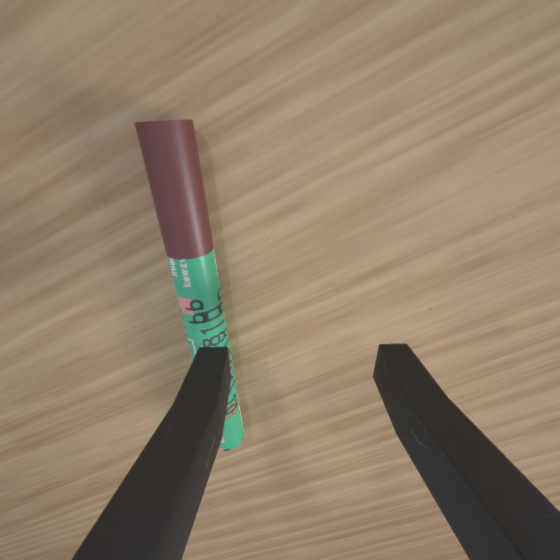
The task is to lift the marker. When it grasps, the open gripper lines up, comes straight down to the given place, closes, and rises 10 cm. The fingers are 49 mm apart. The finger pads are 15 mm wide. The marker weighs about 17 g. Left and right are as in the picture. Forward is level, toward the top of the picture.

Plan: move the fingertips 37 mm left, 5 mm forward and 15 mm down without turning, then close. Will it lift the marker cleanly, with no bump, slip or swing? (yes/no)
no

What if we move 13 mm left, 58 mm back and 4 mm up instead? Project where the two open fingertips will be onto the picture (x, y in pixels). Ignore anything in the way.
(207, 479) and (326, 476)

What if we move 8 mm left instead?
(204, 364) and (351, 361)

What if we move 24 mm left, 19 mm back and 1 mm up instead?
(165, 407) and (301, 404)

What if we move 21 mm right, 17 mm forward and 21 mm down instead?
(290, 286) and (420, 285)

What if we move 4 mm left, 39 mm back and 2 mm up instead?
(227, 444) and (353, 441)
